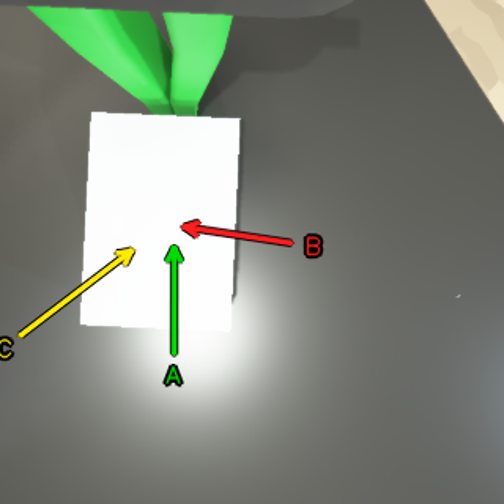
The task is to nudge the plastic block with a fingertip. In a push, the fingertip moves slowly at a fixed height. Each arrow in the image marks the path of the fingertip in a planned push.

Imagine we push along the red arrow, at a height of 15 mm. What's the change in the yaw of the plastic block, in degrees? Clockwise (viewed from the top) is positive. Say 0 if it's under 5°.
0
